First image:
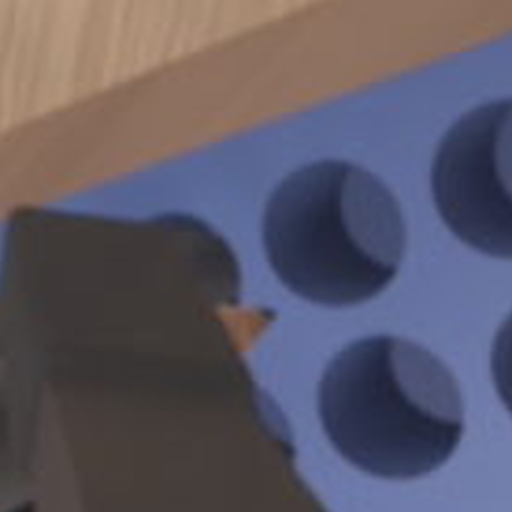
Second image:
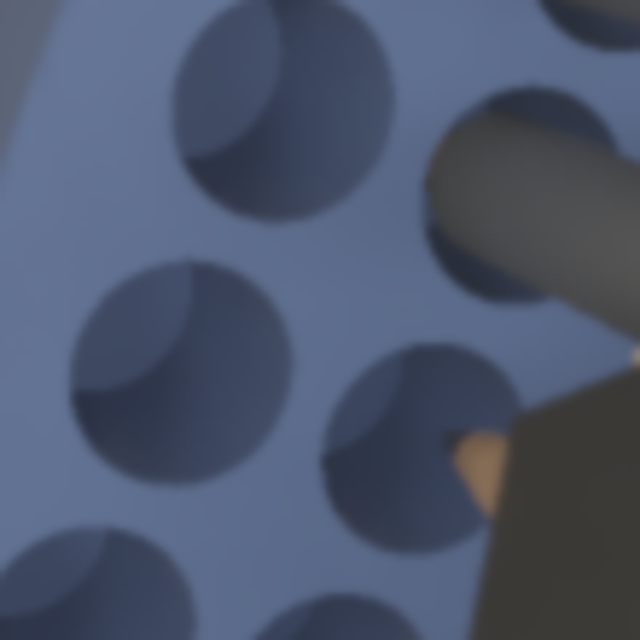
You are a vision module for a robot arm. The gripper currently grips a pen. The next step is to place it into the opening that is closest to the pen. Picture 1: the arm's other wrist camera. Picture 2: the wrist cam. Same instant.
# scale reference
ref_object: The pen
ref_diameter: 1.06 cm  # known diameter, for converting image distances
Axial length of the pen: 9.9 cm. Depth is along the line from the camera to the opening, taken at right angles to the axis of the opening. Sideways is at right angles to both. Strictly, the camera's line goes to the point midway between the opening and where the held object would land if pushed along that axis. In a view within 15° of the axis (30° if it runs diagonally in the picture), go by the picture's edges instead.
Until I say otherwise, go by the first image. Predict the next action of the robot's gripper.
Shift the pen 4.8 mm toward the top of the picture and 4.1 mm toward the viewer. Then slide it straight in.

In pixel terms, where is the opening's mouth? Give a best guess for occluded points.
(331, 234)

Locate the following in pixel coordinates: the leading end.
(271, 313)

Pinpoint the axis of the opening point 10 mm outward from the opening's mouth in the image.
(295, 249)

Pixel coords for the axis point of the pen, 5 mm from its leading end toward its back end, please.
(249, 322)

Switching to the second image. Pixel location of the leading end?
(448, 437)

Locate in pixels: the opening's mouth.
(426, 450)

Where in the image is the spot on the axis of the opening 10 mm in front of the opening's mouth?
(482, 493)

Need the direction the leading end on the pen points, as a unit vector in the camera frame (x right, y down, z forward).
[-0.48, -0.20, 0.85]

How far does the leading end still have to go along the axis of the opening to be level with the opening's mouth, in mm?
12.6 mm

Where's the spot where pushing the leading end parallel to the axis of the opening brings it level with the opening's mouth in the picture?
(378, 385)

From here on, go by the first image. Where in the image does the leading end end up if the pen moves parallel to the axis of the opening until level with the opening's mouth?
(318, 290)

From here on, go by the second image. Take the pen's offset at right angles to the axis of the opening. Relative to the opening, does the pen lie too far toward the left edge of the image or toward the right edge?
It lies too far toward the left edge.

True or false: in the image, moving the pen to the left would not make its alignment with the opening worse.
False
